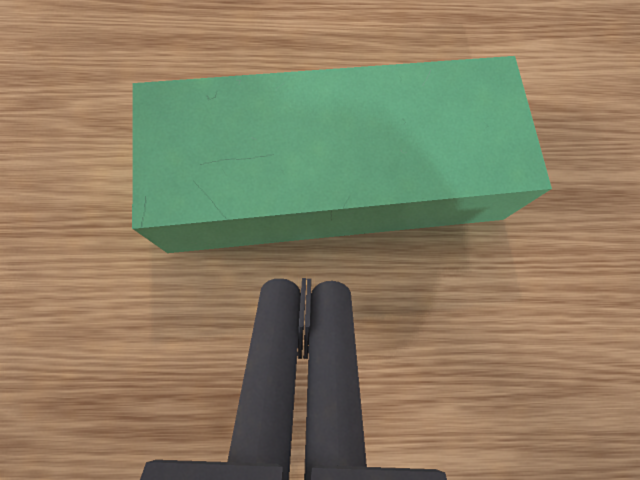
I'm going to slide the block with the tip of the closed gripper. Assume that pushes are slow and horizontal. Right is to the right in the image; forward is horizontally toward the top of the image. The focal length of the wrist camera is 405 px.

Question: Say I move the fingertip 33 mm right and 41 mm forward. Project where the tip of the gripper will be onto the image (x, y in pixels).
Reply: (414, 160)

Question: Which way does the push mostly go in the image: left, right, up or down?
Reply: up

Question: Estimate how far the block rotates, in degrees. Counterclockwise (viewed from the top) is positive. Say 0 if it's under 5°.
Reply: 18
